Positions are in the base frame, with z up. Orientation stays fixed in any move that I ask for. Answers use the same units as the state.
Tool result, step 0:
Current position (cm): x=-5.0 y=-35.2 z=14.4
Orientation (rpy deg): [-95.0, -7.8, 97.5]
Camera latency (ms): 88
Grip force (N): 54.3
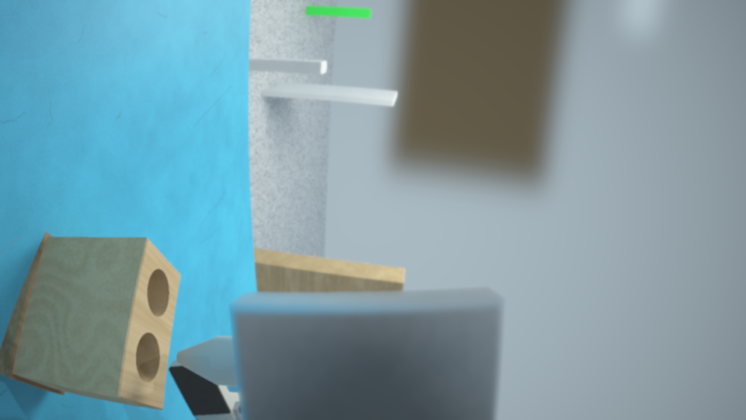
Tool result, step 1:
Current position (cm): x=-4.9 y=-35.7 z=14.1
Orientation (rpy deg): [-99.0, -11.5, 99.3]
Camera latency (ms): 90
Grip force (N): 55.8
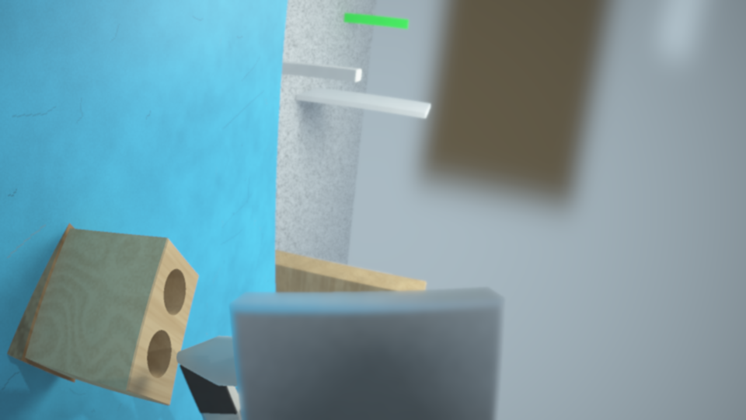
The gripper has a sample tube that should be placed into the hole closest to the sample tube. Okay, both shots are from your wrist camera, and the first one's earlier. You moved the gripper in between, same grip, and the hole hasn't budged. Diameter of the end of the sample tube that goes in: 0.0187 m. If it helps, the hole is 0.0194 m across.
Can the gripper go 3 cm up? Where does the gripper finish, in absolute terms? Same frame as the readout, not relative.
x=-4.9 y=-35.7 z=17.1
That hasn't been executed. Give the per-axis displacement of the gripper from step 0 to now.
x=0.1 y=-0.5 z=-0.3
